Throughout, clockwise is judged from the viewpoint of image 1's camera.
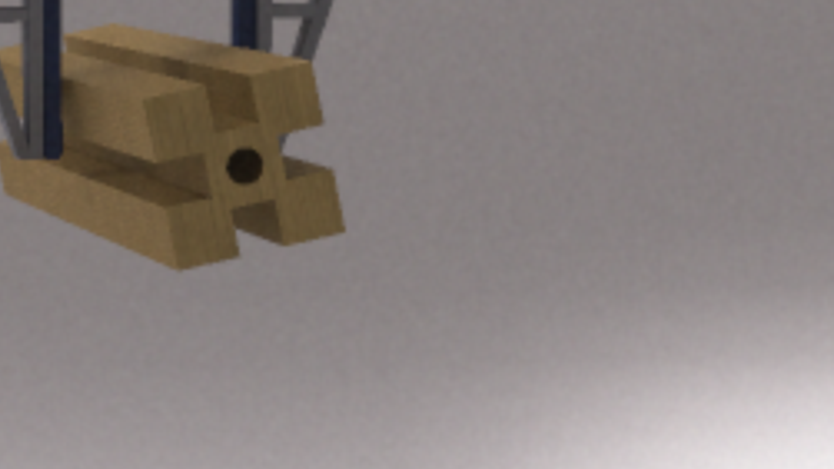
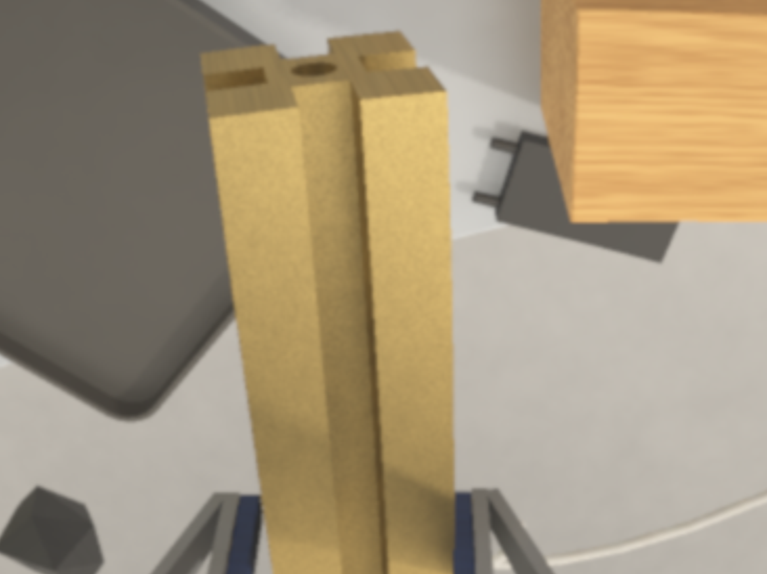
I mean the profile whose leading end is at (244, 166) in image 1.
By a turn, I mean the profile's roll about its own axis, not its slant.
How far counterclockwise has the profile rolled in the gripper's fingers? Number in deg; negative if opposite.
12
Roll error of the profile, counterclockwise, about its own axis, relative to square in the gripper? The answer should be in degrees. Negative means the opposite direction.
12
